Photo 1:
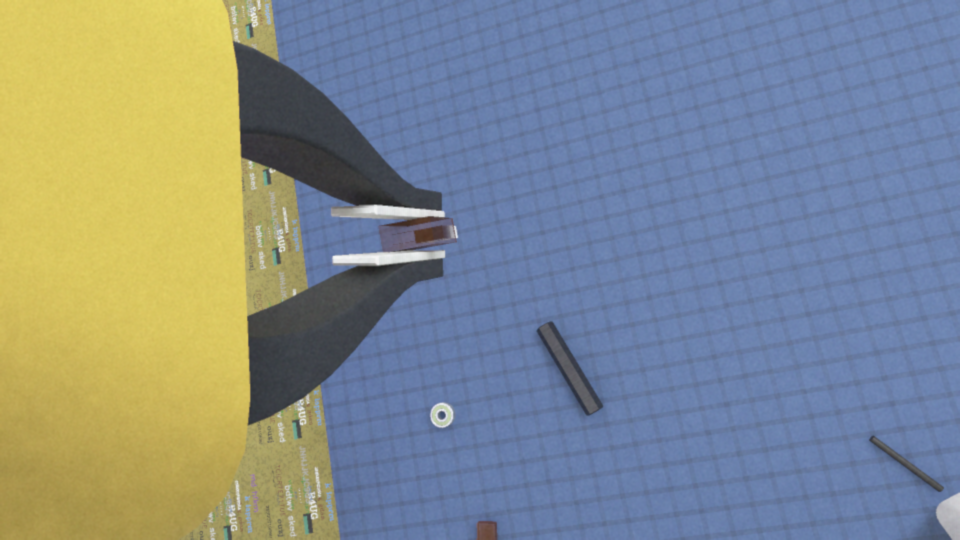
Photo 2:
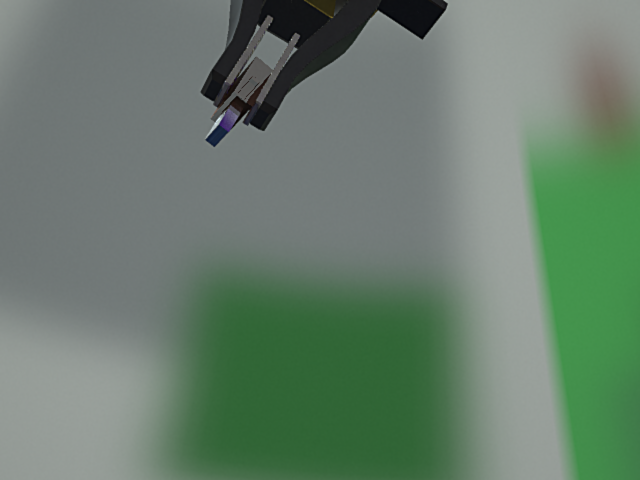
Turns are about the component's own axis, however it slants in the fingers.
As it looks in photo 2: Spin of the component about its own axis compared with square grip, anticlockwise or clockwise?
Clockwise
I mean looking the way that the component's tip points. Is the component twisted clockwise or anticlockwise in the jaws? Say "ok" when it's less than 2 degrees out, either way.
Anticlockwise
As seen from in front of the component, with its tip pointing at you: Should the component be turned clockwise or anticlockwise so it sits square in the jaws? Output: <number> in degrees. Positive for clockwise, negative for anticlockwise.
-9
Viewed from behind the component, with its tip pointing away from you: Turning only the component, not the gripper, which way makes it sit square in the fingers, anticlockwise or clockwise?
Clockwise
